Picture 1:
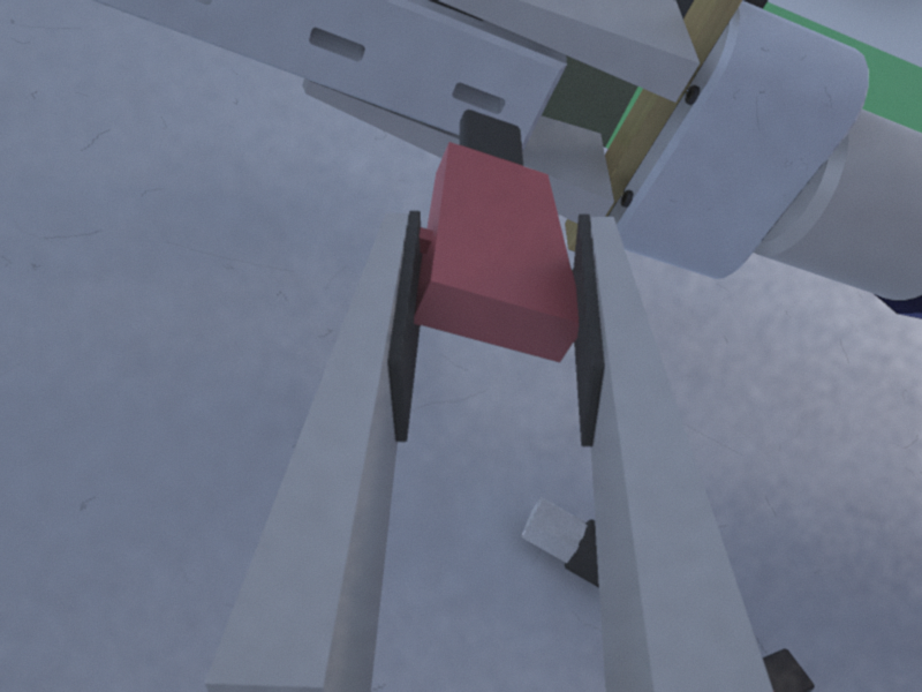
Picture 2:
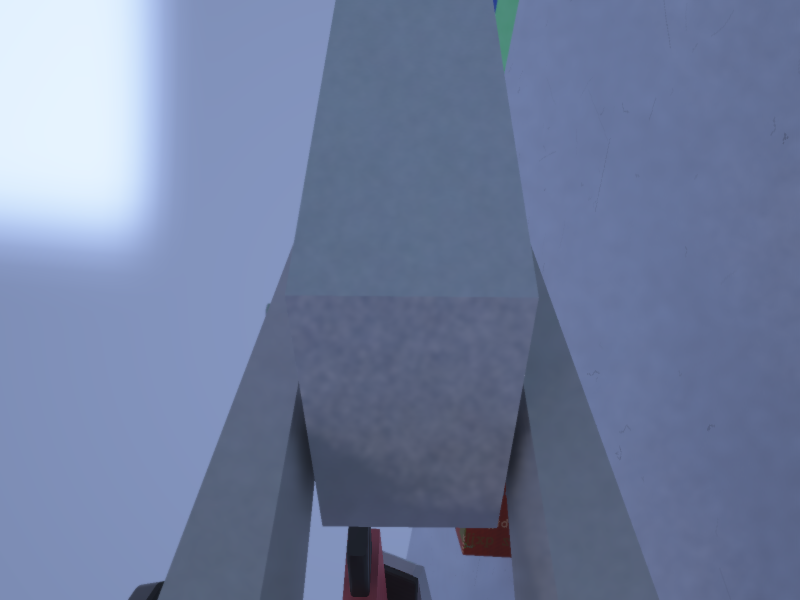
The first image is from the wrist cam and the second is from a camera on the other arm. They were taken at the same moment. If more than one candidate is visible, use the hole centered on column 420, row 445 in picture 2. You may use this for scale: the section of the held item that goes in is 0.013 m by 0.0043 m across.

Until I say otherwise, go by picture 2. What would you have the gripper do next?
Tilt the held item's tail end 3 deg to the far side, pivoting on its tip. Shift the held item 12.6 mm right and 2.2 mm to the near side. Then push it straight in.
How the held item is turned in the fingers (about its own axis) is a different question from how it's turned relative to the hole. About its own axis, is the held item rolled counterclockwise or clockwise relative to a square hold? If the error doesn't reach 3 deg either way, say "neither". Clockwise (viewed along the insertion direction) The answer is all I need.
clockwise
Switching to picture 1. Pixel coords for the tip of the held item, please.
(489,125)
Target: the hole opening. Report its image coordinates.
(478,98)
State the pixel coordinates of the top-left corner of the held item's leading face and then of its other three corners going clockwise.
(466,107), (520,126), (512,142), (459,124)
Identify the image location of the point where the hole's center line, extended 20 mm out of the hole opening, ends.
(476,141)
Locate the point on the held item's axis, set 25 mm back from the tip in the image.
(493,195)
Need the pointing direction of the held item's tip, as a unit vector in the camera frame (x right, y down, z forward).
[-0.01, -0.72, 0.70]
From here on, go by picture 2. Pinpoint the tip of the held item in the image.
(358,528)
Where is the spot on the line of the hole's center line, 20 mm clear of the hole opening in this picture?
(419,502)
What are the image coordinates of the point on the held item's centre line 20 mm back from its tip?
(361,574)
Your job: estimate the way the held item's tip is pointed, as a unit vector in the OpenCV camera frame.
[0.00, -0.73, -0.69]
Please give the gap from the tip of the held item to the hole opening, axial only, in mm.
34.1 mm
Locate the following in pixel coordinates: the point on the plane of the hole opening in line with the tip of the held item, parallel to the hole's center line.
(349,437)
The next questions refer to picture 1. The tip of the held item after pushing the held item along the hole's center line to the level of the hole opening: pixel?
(493,51)
